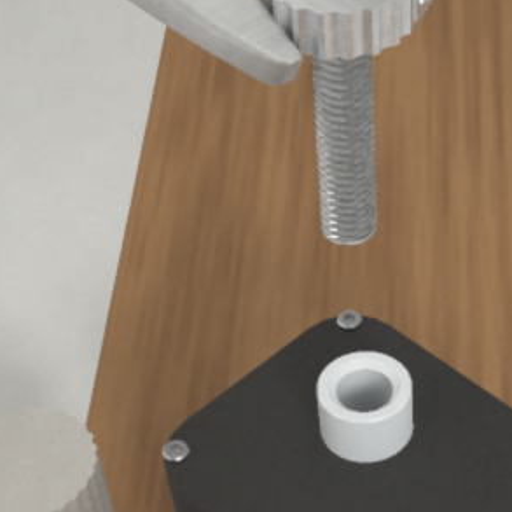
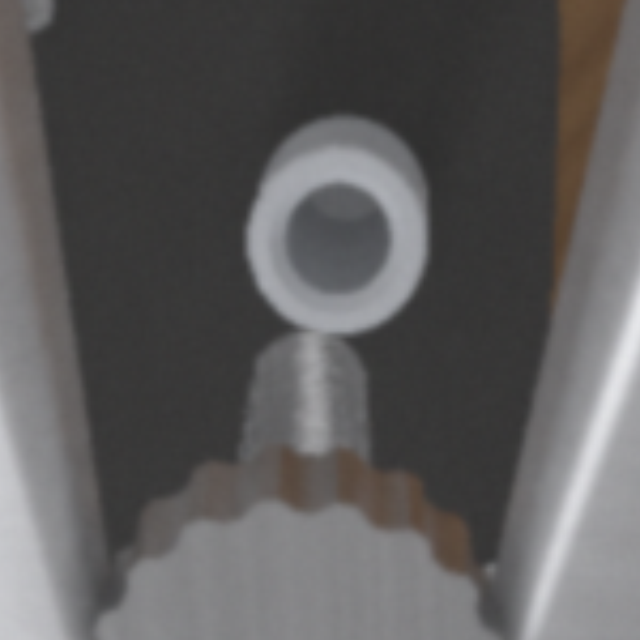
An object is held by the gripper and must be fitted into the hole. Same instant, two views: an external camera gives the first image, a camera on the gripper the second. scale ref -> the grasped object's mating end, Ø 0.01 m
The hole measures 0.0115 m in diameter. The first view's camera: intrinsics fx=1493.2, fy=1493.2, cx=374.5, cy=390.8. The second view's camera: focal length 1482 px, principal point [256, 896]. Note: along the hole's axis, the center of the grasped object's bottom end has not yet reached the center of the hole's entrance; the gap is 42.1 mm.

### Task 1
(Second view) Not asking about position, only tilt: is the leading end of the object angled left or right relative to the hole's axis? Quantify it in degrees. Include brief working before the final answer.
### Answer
Leading end at [307, 387]
30 mm back along its center line: [301, 541]
If it were straight, that would be at [281, 551]
The difference has a component of 18.5 px right
At about 14.6 px/mm, that's 18.5 / 14.6 = 1.3 mm
Its rear end leans asin(1.3 / 30) = 2° that way, so its leading end points left
Final answer: Left, 2°

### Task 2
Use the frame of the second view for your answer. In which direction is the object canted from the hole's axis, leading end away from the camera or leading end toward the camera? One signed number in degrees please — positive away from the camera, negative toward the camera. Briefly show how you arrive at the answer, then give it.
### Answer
Leading end at [307, 387]
30 mm back along its center line: [301, 541]
If it were straight, that would be at [281, 551]
The difference has a component of 12.8 px toward the camera
At about 13.4 px/mm, that's 12.8 / 13.4 = 1.0 mm
Its rear end leans asin(1.0 / 30) = 2° that way, so its leading end points away from the camera
Final answer: +2

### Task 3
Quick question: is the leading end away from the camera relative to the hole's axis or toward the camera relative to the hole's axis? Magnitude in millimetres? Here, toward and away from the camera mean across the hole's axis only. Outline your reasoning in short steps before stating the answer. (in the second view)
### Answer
The second view: leading end at [307, 387], hole at [337, 244]
The first view: leading end at [349, 229], hole at [364, 385]
Let g be the gap along the axis, d the offset away from the second view's camera, and s the offset to the right in the second view
s ≈ -0.8 mm
In the second view it looks 11.3 mm out along the axis: 0.28 g + 0.96 d + 0.01 s = 11.3
In the first view it looks 27.8 mm out along the axis: 0.66 g - 0.65 d + 0.37 s = 27.8
Solving: g = 42.1 mm, d = -0.5 mm
Final answer: Toward, 0.5 mm
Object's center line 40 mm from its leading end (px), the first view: [340, 33]
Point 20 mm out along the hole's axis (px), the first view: [359, 315]
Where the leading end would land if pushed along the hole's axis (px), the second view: [331, 239]
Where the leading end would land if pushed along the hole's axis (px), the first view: [359, 385]

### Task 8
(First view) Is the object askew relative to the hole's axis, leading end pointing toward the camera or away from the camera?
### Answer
Toward

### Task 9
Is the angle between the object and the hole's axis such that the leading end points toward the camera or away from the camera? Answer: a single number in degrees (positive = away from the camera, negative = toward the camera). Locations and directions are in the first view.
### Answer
-3
